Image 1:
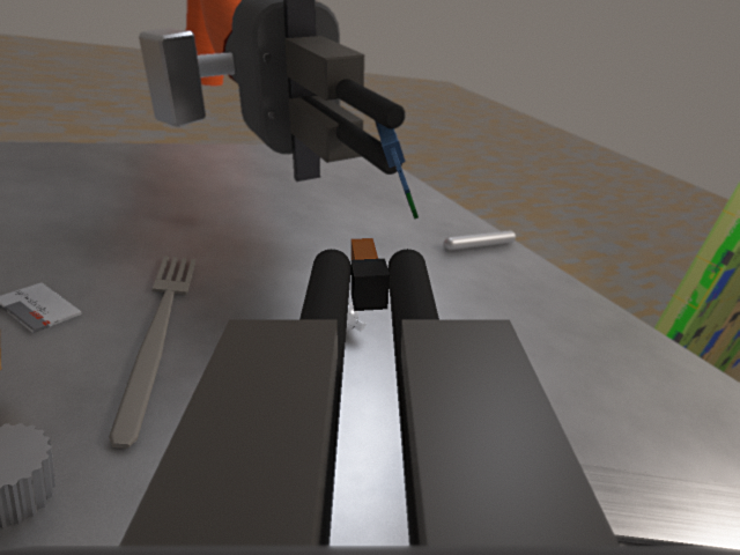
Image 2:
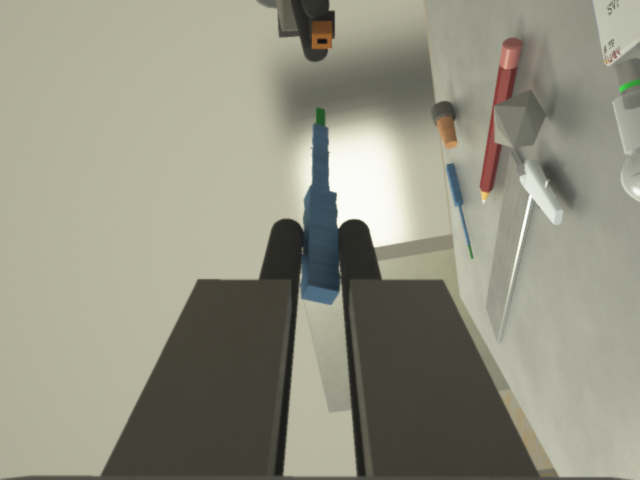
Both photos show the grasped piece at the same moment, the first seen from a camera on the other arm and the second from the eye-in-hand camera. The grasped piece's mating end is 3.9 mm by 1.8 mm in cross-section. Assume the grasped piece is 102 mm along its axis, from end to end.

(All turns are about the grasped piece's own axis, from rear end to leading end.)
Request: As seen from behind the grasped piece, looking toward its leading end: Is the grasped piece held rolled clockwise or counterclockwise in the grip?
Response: Clockwise
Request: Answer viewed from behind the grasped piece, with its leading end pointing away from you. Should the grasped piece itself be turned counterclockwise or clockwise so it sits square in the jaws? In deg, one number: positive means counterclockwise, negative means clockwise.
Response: +20
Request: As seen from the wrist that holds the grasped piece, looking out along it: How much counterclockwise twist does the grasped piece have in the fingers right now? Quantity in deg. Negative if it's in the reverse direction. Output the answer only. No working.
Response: -20
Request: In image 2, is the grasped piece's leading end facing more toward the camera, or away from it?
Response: Away
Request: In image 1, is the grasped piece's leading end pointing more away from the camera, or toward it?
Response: Toward
